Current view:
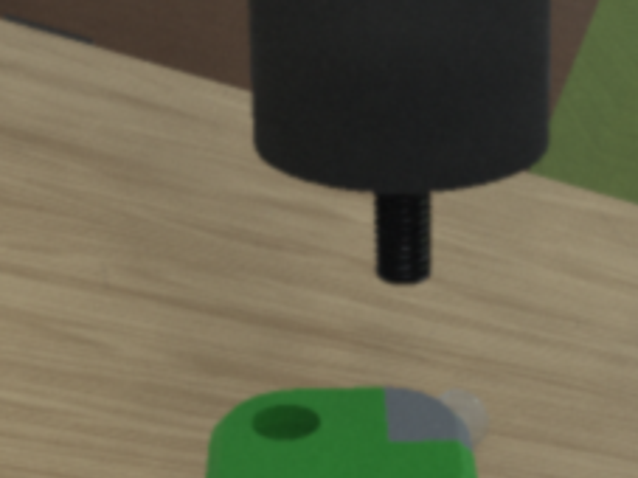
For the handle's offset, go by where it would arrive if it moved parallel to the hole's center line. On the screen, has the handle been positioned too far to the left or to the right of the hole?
It has been positioned too far to the right.
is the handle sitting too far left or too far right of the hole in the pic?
too far right
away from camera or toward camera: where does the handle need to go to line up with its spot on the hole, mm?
toward camera, 11.4 mm
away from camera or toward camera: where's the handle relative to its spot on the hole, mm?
away from camera, 11.4 mm
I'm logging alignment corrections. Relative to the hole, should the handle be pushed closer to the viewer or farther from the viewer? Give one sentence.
It should be pushed closer to the viewer.
